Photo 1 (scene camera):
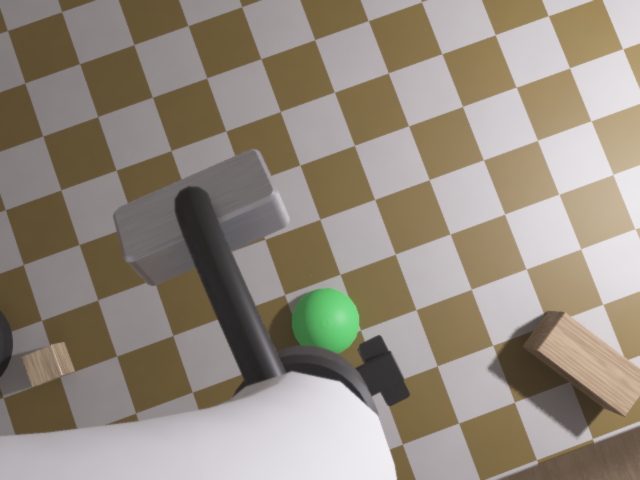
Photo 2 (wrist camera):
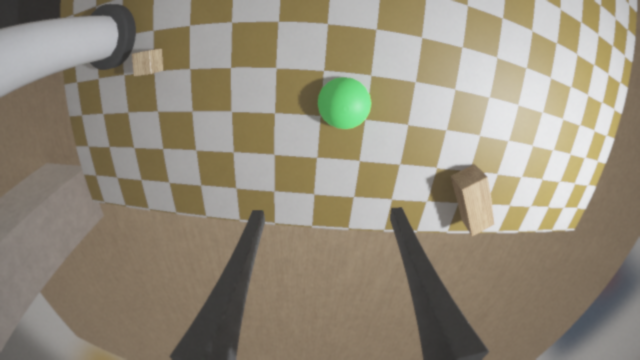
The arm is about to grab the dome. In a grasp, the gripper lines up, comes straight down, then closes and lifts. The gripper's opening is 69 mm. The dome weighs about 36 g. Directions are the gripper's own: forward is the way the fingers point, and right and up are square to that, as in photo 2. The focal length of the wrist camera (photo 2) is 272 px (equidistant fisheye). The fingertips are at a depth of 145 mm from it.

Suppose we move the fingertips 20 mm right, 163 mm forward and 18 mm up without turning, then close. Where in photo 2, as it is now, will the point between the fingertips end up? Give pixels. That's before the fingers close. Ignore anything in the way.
(343, 109)

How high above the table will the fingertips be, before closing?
28 mm

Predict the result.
It slips out as the fingers close.
